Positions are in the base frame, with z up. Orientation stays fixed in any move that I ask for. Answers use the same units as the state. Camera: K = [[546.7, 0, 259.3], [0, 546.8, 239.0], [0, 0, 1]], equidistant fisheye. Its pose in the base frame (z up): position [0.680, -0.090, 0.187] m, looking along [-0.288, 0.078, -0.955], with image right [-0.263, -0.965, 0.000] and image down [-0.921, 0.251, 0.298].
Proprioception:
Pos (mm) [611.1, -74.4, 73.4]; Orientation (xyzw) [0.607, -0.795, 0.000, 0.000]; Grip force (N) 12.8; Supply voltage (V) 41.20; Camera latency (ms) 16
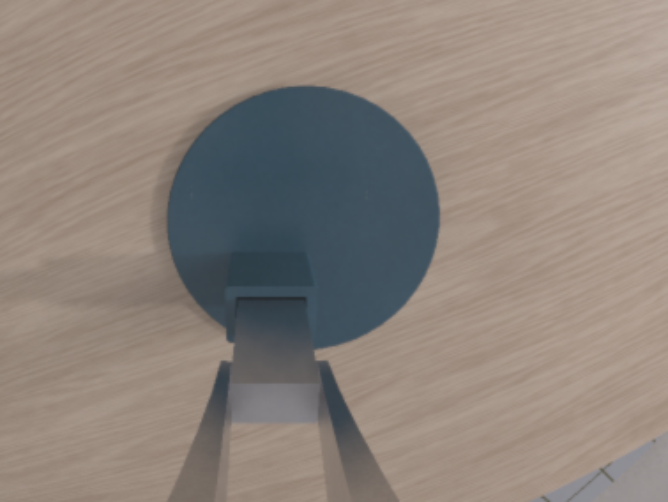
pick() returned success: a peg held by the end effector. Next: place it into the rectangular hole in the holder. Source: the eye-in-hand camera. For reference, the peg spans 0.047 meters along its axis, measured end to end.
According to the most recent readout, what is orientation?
[0.607, -0.795, 0.000, 0.000]
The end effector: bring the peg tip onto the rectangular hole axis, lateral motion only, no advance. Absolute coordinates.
[611.2, -74.4, 73.4]
